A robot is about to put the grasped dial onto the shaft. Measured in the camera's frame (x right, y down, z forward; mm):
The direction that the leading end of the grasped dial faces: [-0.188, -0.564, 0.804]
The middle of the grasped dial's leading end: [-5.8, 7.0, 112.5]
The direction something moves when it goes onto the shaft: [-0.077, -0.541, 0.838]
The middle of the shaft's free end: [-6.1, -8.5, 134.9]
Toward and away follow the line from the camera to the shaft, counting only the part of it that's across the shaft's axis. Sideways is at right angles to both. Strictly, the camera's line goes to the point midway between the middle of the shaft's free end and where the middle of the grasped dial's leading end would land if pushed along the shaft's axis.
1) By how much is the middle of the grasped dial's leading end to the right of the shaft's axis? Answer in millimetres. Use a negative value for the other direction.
-2
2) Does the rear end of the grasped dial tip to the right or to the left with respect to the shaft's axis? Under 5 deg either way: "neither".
Right
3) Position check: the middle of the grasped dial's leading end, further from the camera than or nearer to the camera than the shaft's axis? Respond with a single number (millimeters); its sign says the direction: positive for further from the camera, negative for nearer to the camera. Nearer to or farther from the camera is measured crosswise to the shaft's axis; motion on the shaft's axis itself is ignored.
1
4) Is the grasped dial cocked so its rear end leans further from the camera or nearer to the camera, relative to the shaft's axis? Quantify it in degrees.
2.4 deg further
